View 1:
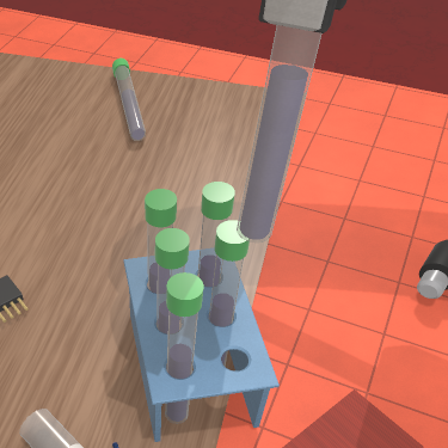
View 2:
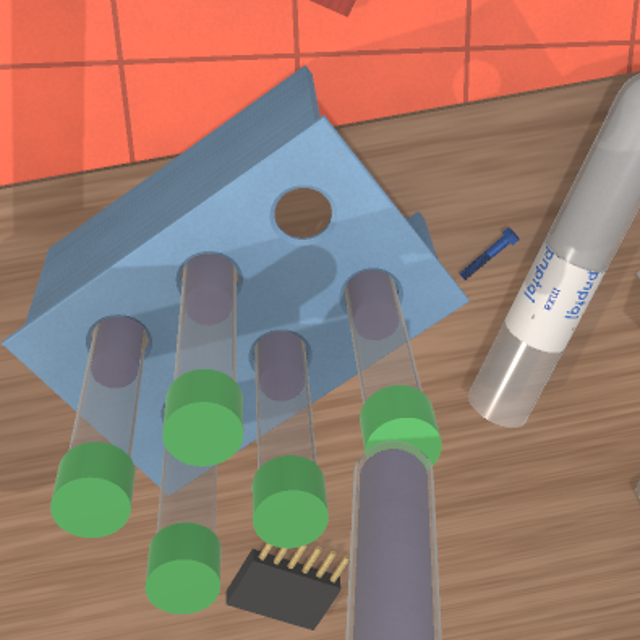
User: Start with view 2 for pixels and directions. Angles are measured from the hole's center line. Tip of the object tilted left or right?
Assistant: Right
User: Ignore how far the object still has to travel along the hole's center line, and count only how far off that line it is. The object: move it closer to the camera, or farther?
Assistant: Closer
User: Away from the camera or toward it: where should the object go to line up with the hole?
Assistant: Toward it
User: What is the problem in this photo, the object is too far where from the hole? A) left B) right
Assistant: B
